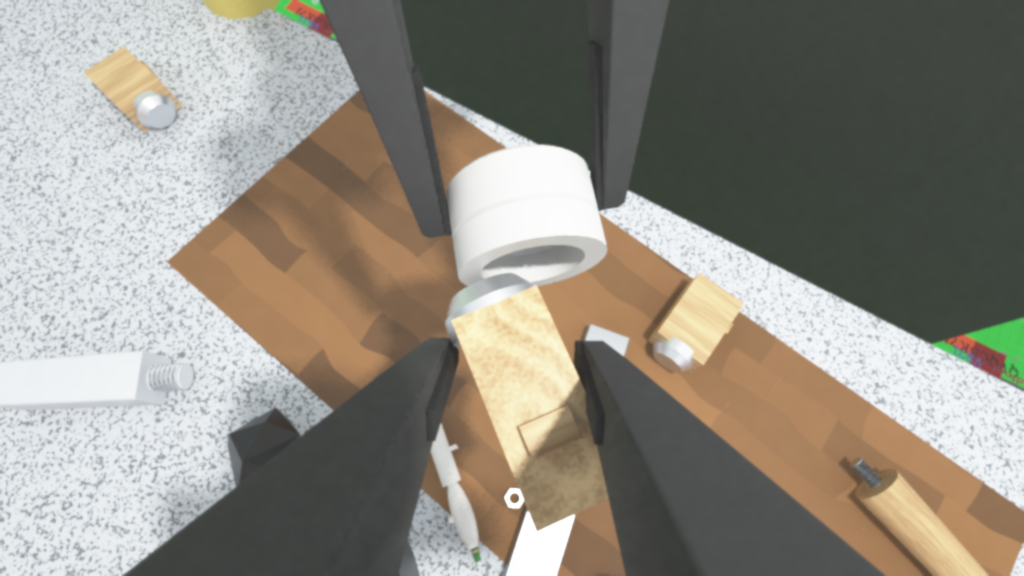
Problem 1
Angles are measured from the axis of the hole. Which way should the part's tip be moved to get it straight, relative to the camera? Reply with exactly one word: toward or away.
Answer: away
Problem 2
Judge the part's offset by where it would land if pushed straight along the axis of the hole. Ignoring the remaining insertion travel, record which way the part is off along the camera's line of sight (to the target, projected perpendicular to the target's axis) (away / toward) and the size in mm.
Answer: Away, 5.4 mm
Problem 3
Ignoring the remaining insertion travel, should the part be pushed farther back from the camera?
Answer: No.
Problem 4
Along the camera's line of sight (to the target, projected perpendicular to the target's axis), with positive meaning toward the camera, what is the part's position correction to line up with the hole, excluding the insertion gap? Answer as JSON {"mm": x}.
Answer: {"mm": 5.4}
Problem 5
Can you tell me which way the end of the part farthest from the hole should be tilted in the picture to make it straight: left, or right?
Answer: Left
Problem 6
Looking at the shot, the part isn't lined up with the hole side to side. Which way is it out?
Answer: Left
